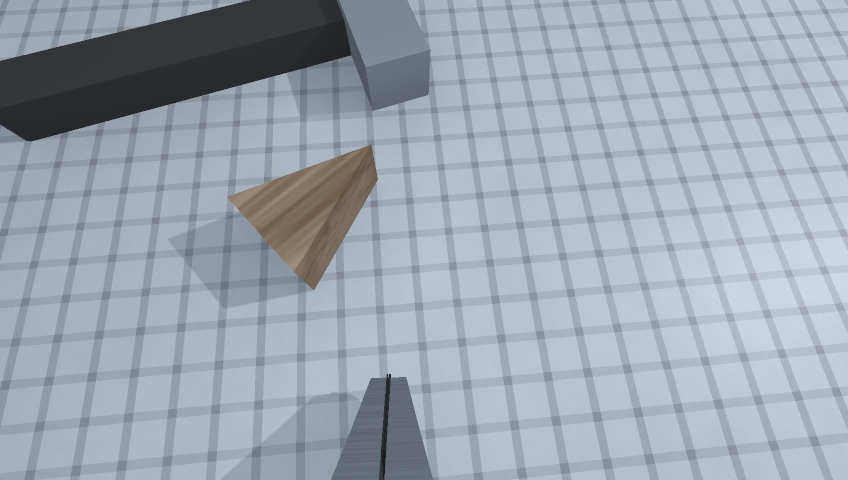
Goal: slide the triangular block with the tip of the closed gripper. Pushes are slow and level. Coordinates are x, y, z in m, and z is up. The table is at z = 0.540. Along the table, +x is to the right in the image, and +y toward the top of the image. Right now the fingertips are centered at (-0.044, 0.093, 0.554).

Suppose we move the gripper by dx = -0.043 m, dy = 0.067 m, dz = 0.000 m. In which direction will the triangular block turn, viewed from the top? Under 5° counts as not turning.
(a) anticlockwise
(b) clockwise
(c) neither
b

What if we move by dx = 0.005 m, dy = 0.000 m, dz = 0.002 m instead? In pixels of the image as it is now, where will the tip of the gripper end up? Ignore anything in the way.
(403, 392)
